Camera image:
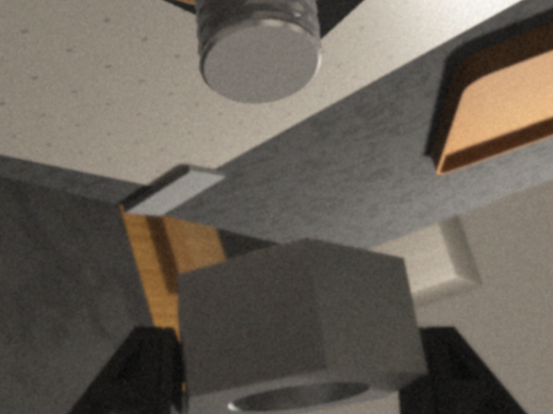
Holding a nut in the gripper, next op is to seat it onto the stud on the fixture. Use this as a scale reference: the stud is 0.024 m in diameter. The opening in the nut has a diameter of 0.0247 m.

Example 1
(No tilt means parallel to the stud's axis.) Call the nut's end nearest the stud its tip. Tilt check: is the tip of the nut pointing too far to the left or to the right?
left
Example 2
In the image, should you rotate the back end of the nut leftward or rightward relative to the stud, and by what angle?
Leftward, 2°
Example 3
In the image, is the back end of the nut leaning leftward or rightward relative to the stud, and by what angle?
Rightward, 2°
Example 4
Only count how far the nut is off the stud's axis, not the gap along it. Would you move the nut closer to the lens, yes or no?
Yes
